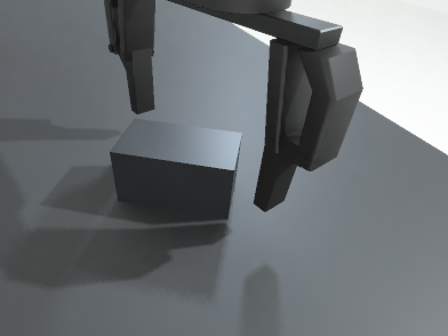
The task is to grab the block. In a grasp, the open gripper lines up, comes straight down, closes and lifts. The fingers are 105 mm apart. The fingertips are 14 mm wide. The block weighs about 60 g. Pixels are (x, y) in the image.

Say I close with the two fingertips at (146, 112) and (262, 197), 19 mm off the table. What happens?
It slips out as the fingers close.
